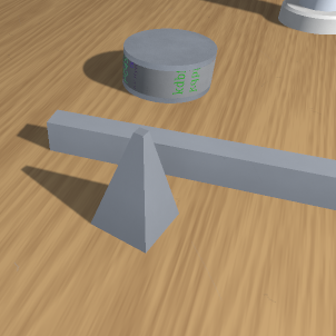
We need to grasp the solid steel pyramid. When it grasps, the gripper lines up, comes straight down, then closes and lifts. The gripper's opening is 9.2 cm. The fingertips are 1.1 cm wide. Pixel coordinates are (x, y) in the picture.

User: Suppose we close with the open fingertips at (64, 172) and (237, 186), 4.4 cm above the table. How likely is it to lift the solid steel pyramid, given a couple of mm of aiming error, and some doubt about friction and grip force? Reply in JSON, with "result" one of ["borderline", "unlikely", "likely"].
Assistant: {"result": "unlikely"}
